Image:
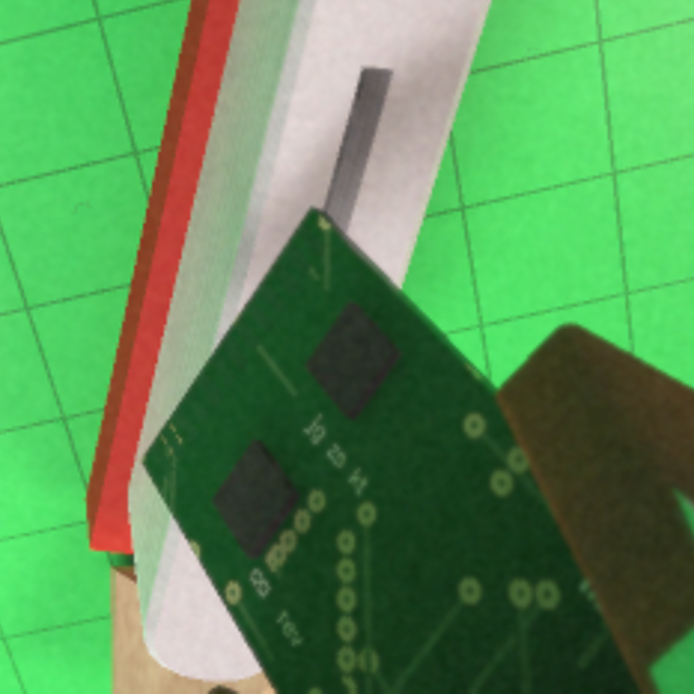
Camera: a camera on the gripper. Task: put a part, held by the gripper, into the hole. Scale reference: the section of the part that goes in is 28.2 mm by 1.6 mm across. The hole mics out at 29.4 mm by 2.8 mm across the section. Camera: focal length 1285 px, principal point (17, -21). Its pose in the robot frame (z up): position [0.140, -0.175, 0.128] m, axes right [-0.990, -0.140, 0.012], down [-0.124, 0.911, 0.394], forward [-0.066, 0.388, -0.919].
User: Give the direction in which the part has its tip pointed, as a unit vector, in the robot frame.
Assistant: [0.33, 0.01, -0.94]
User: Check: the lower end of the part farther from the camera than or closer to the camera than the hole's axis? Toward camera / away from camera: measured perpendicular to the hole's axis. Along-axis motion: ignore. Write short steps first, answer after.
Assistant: Tip at (229, 337), hole at (338, 210)
Gap along the axis ≈ 8.3 mm
Pushed straight in, it lands at (214, 279)
Its miss has a component of 30.8 px farther from the camera
Scale that way ≈ 8.98 px/mm
Offset = 30.8 / 8.98 = 3.4 mm
=> farther
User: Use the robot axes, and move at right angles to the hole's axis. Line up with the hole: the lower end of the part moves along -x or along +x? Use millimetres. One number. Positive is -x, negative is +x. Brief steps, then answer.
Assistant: Move right ≈ 12.7 mm, along [-0.88, -0.47, 0.00]
Move farther from the camera ≈ -3.4 mm, along [-0.47, 0.88, 0.00]
x: 12.7 × -0.88 + -3.4 × -0.47 = -9.6 mm
=> +9.6
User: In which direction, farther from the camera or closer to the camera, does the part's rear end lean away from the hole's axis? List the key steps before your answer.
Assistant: If it were straight, the part would be seen about 40° from end-on
It's seen about 49° from end-on
Its rear end leans 49 - 40 = 9° farther from the camera, so its tip points closer to the camera
=> farther
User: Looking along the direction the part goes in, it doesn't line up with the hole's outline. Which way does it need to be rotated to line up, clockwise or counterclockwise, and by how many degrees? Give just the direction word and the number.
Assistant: counterclockwise 23
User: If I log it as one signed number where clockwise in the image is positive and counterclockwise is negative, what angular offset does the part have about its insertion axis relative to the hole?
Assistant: 23°
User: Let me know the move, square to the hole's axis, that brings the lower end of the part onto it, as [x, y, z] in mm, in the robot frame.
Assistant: [-9.7, -9.0, 0.0]
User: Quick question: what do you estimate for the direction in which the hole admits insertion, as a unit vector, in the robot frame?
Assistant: [0.00, 0.00, -1.00]
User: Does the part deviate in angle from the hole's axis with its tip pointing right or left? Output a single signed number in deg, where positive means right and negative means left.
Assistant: -17
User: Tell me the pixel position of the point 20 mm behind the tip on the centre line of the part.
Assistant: (357, 509)
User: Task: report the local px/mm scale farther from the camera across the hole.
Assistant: 9.1
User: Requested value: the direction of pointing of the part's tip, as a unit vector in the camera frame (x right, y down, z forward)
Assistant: [-0.34, -0.40, 0.85]
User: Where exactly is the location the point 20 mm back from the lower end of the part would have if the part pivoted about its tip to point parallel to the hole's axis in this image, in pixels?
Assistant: (273, 514)
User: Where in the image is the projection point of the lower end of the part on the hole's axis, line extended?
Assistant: (361, 264)
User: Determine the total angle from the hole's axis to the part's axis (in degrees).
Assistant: 19
